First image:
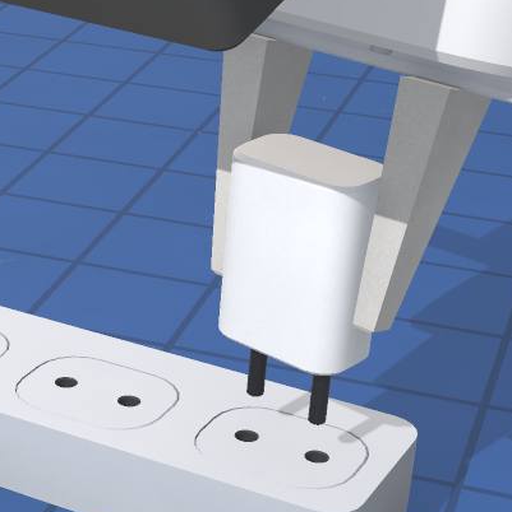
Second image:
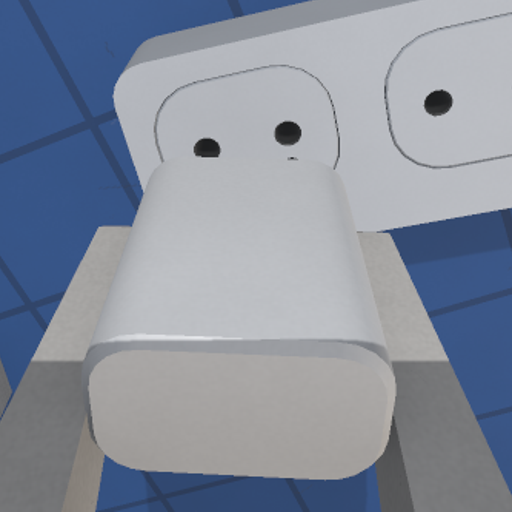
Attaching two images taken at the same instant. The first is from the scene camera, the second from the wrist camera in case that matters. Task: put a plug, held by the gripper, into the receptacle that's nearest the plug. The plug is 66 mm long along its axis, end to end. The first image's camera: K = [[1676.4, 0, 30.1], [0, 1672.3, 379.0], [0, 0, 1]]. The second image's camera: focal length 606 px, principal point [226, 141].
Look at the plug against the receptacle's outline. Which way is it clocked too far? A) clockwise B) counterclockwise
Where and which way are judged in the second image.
A
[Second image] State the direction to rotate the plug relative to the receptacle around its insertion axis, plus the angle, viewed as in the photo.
counterclockwise, 14°
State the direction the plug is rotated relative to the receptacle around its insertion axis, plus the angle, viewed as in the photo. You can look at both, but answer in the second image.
clockwise, 14°
